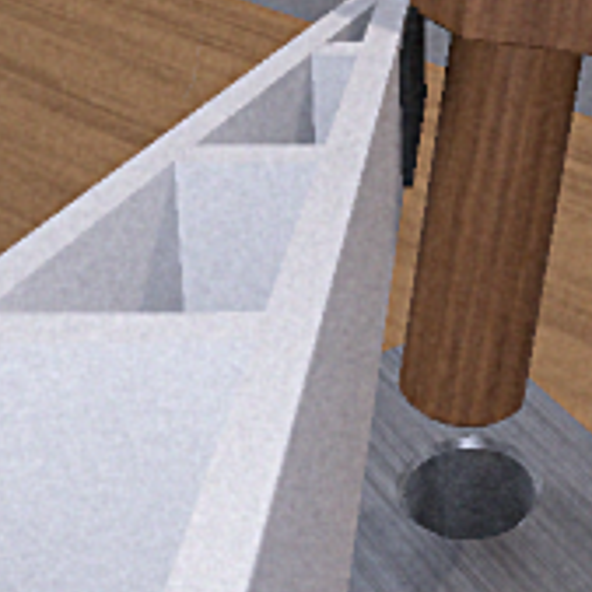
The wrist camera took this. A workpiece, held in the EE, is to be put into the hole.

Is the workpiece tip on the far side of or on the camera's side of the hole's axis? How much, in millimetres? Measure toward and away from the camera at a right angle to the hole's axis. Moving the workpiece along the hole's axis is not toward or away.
0.8 mm to the far side
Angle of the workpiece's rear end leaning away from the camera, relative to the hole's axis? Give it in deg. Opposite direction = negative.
8
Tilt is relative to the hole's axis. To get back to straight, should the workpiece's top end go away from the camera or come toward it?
Toward
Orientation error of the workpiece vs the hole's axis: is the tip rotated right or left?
left
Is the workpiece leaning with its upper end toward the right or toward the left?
Its upper end is leaning toward the right.
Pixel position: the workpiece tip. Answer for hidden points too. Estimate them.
[459, 399]
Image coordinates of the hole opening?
[469, 486]
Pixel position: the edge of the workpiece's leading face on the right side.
[510, 405]
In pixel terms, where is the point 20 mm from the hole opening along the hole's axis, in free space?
[466, 340]
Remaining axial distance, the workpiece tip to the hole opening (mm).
11.5 mm
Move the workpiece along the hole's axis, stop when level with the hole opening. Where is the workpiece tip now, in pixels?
[461, 481]
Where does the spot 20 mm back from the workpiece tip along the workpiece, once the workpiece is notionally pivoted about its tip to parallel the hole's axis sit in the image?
[456, 247]
